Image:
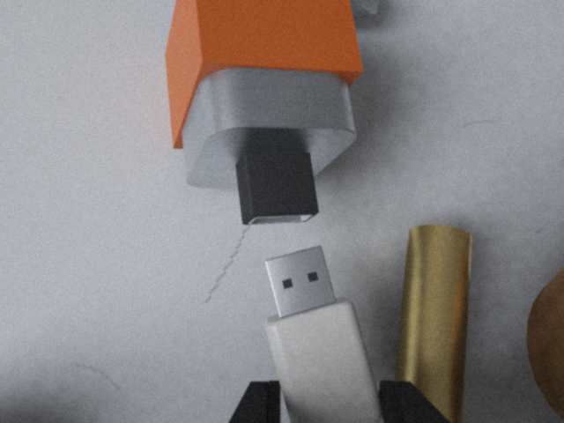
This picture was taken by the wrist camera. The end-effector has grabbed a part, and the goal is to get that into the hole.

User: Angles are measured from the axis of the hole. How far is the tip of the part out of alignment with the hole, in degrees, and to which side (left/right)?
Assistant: 7 degrees, left
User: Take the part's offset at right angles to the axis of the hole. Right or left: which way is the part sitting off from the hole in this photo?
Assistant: right
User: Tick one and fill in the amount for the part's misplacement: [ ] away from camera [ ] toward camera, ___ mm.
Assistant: Toward camera, 3.7 mm
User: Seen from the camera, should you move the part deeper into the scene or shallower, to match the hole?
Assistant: Deeper
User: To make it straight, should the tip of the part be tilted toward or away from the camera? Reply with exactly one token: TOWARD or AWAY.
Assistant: AWAY
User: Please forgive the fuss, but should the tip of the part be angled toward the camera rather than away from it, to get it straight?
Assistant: No
